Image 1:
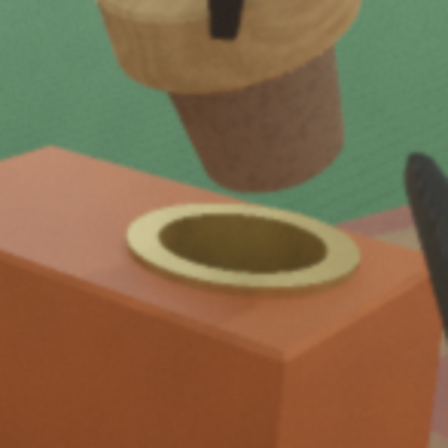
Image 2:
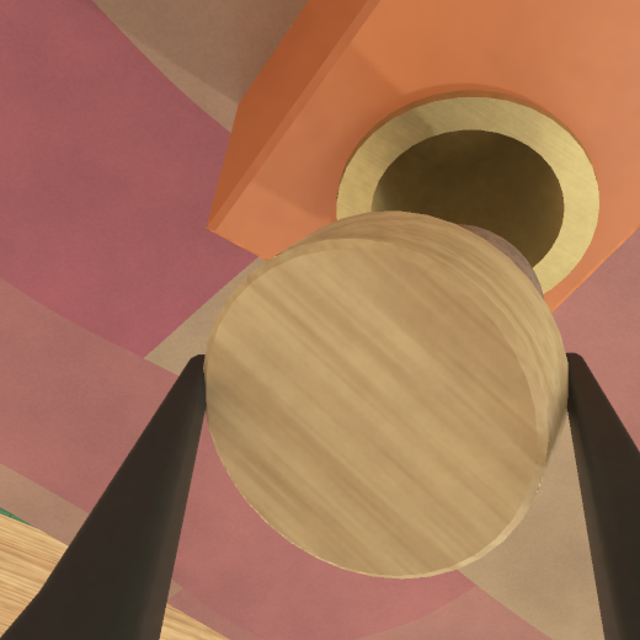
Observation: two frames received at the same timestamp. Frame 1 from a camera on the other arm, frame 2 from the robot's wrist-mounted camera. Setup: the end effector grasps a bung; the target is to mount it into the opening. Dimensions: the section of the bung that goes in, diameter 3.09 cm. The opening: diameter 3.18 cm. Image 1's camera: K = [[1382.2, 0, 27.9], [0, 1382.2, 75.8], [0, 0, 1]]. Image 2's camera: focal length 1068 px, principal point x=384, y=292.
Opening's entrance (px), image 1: x=242, y=241
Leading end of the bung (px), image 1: x=273, y=147
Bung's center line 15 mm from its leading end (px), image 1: x=253, y=81
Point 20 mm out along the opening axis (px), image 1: x=250, y=139
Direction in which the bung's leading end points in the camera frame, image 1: [0.32, 0.81, 0.49]
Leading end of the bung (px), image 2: x=460, y=307
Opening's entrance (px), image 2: x=467, y=214
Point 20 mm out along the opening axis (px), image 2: x=473, y=289
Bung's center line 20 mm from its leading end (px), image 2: x=421, y=352
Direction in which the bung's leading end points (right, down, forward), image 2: [0.33, -0.30, 0.90]
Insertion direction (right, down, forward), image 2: [0.02, -0.61, 0.79]
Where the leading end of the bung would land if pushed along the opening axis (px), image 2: x=455, y=235
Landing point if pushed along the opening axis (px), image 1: x=264, y=246
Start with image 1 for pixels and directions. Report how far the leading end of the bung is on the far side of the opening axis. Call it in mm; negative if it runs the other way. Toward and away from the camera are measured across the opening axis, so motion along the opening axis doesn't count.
-1
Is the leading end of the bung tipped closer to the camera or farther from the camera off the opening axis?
Farther
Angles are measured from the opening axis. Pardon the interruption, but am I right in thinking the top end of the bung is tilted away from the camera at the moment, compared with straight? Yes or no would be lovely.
No
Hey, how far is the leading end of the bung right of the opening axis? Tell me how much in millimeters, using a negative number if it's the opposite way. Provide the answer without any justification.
4
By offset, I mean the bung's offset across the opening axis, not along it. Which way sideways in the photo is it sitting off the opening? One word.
right
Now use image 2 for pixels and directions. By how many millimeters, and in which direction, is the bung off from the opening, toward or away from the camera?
4 mm away from the camera
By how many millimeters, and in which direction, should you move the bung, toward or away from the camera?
4 mm toward the camera
